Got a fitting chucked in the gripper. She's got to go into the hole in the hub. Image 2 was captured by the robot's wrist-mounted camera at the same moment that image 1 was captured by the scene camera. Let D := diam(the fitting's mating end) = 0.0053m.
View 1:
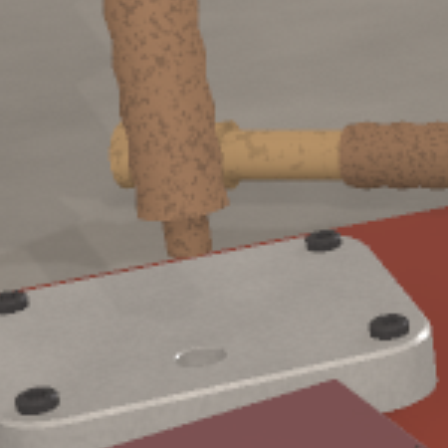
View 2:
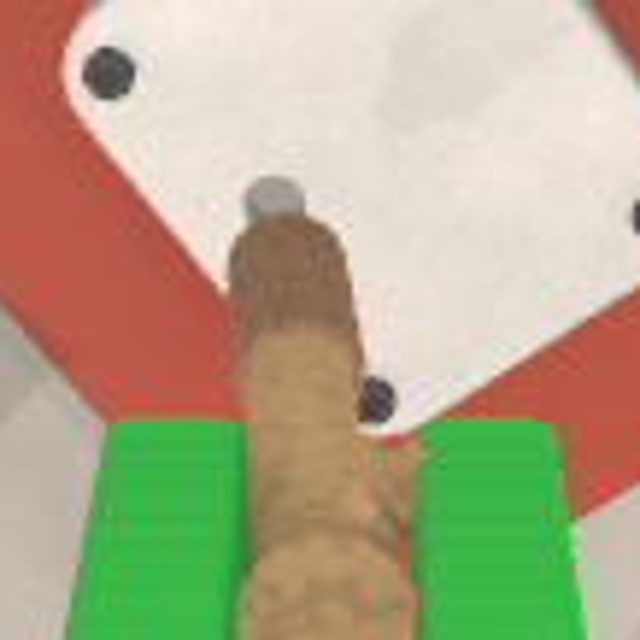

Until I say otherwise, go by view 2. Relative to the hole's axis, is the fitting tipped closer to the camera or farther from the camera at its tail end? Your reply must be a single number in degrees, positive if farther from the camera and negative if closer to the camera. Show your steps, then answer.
Tip at [285, 251]
50 mm back along its center line: [310, 476]
If it were straight, that would be at [237, 515]
The difference has a component of 49.5 px closer to the camera
At about 12.45 px/mm, that's 49.5 / 12.45 = 4.0 mm
Its tail end leans asin(4.0 / 50) = 5° that way, so its tip points farther from the camera
So: -5
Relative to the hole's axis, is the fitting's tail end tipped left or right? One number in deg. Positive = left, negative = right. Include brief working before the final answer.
Tip at [285, 251]
50 mm back along its center line: [310, 476]
If it were straight, that would be at [237, 515]
The difference has a component of 63.6 px right
At about 14.17 px/mm, that's 63.6 / 14.17 = 4.5 mm
Its tail end leans asin(4.5 / 50) = 5° that way, so its tip points left
So: -5
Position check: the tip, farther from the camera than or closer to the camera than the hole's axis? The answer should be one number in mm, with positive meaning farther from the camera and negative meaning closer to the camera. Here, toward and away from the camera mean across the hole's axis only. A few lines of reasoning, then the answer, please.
View 2: tip at [285, 251], hole at [274, 205]
View 1: tip at [190, 252], hole at [200, 356]
Let g be the gap along the axis, d the offset away from view 2's camera, and s the offset to the right in view 2
s ≈ 1.8 mm
In view 2 it looks 3.9 mm out along the axis: 0.36 g + 0.93 d - 0.01 s = 3.9
In view 1 it looks 12.3 mm out along the axis: 0.92 g - 0.25 d + 0.29 s = 12.3
Solving: g = 12.6 mm, d = -0.7 mm
So: -0.7
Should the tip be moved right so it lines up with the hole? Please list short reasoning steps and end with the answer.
Tip at [285, 251], hole at [274, 205]
Gap along the axis ≈ 12.6 mm
Pushed straight in, it lands at [294, 203]
Its miss has a component of 18.7 px right
Scale that way ≈ 10.36 px/mm
Offset = 18.7 / 10.36 = 1.8 mm
So: no
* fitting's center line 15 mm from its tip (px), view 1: [170, 127]
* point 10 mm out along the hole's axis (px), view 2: [266, 244]
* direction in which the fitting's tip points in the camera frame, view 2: [-0.06, -0.41, 0.91]
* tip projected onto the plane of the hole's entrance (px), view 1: [205, 350]
